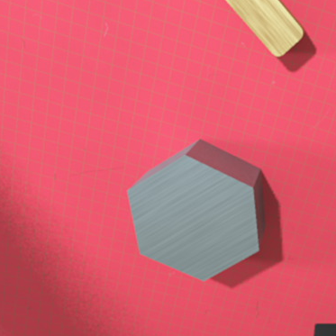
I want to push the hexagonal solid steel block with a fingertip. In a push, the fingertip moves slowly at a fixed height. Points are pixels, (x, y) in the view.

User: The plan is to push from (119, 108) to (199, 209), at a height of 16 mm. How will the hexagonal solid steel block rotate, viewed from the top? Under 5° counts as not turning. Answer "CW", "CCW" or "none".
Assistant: none
